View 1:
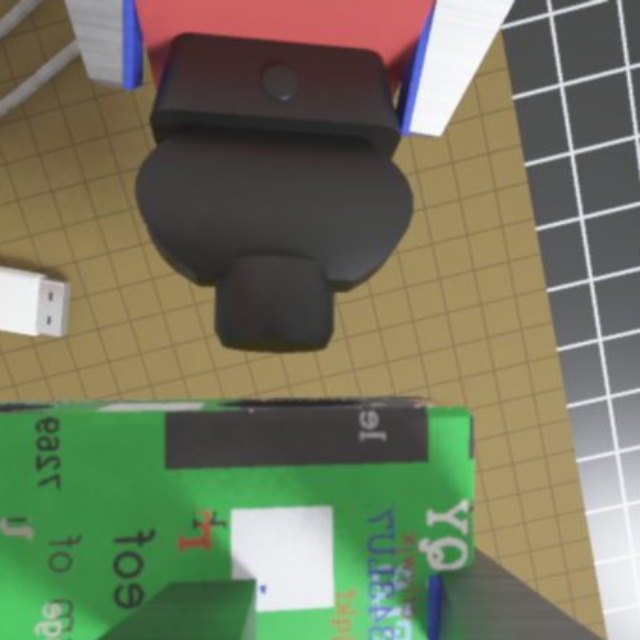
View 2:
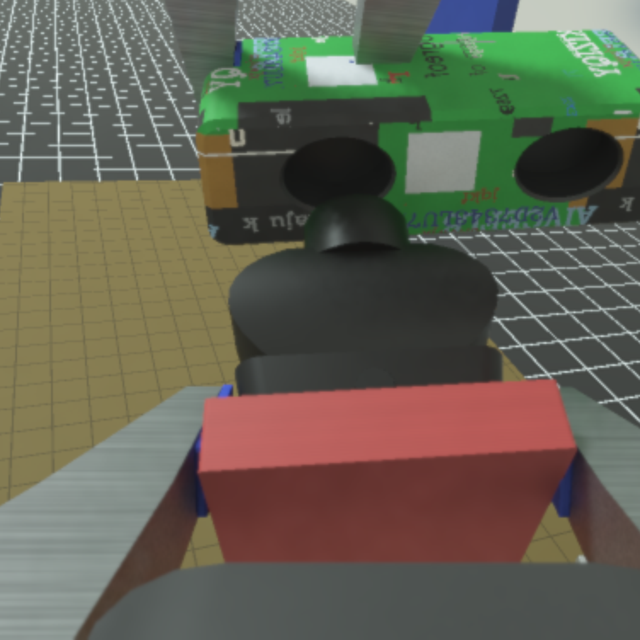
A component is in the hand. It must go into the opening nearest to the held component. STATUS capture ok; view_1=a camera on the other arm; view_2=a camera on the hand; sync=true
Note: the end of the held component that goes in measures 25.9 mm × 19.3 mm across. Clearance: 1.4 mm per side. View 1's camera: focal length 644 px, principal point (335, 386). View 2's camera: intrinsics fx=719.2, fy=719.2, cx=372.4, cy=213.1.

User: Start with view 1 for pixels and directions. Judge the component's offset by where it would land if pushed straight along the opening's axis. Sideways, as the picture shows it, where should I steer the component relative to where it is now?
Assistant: Further right
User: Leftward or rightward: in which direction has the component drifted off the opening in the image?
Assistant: Leftward
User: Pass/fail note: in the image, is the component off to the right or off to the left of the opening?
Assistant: Off to the left
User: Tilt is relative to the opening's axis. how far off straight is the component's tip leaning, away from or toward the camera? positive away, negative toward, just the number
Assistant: -9°
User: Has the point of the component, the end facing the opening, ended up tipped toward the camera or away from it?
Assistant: Toward the camera
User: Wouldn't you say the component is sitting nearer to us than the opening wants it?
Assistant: No
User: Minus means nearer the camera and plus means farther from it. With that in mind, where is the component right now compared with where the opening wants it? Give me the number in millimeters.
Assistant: +5 mm
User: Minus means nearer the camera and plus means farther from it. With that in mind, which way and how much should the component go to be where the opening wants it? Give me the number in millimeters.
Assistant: -5 mm
